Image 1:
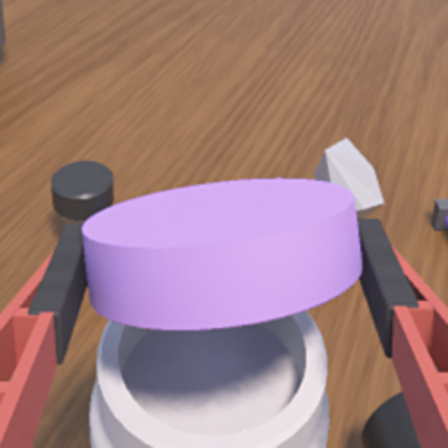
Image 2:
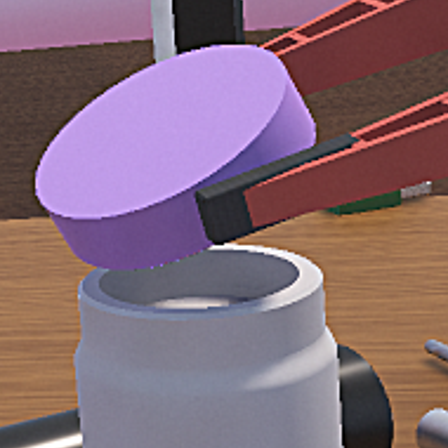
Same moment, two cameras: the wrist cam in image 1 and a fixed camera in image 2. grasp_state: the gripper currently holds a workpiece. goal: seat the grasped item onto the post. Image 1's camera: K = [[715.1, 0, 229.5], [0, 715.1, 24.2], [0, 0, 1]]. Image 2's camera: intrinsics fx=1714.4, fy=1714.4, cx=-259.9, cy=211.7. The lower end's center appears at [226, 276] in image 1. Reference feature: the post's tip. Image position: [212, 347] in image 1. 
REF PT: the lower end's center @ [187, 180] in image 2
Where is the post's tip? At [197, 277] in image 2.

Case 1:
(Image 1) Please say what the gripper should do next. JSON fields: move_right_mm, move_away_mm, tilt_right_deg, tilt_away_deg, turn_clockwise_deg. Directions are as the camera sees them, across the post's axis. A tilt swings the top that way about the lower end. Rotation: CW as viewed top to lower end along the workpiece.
{"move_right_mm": -1.8, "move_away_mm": -0.1, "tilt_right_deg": 9, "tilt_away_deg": -26, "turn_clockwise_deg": 0}
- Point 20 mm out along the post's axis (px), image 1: [216, 268]
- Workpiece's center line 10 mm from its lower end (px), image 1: [220, 221]
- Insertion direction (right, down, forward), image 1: [-0.04, 0.91, 0.42]
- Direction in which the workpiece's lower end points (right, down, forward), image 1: [0.11, 0.99, -0.03]
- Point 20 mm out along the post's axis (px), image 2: [189, 173]
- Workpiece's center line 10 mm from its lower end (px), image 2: [162, 139]
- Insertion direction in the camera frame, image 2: [0.13, 0.96, 0.24]
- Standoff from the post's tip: 0.0182 m
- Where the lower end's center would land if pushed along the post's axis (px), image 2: [194, 274]
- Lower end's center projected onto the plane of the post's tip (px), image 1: [222, 347]
